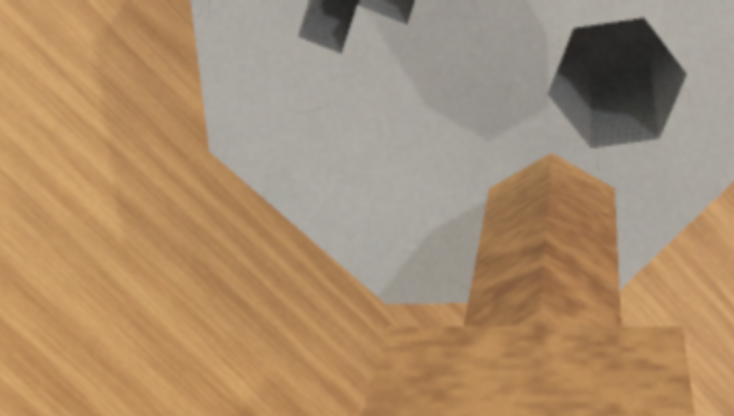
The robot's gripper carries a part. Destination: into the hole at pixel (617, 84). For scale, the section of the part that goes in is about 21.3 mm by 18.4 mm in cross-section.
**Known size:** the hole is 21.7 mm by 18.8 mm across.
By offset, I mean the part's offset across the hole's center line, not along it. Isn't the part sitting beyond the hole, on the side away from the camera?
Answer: Yes
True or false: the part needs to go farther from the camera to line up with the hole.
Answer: False
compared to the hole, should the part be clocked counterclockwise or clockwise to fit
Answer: clockwise
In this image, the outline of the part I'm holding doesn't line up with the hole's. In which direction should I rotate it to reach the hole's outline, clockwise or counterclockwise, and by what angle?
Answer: Clockwise, 22°.
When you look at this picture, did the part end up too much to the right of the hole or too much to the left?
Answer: left
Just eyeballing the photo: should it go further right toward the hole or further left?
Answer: It should go further right.
